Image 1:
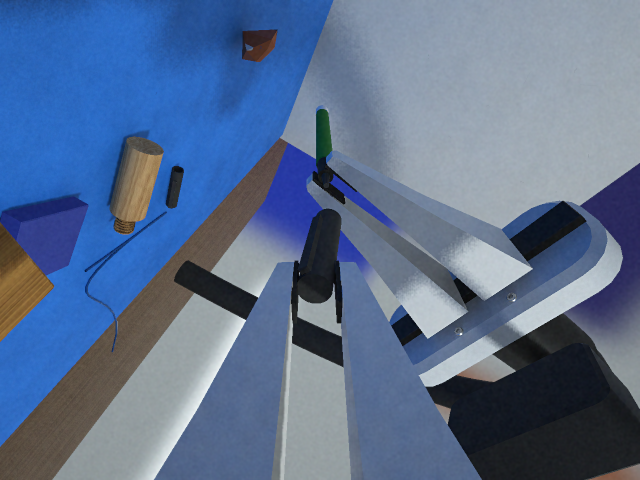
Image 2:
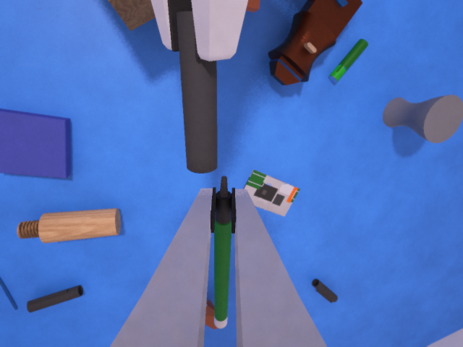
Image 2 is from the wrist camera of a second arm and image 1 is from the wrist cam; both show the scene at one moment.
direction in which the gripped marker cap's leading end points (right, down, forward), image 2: [-0.02, 0.89, 0.45]
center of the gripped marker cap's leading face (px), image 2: (202, 167)
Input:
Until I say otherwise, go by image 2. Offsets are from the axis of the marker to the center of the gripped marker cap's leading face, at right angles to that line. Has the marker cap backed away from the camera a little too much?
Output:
No
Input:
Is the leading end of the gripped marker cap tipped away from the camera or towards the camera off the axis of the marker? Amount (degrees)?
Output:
8 deg towards
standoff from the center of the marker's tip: 10.4 mm
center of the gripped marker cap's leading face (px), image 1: (328, 220)
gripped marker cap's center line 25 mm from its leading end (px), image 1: (322, 249)
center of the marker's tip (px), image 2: (224, 177)
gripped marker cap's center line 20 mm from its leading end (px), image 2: (200, 115)
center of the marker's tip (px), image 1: (326, 185)
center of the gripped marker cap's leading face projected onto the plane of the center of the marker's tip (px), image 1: (327, 209)
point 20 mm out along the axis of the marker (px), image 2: (225, 135)
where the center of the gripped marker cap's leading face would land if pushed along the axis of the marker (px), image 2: (202, 188)
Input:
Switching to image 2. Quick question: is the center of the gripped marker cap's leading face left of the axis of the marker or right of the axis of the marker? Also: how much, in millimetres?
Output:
9.0 mm left
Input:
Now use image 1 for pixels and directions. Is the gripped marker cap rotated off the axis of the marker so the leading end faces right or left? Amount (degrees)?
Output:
7 deg right
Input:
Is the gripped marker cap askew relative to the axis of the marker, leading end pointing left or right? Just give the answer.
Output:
right
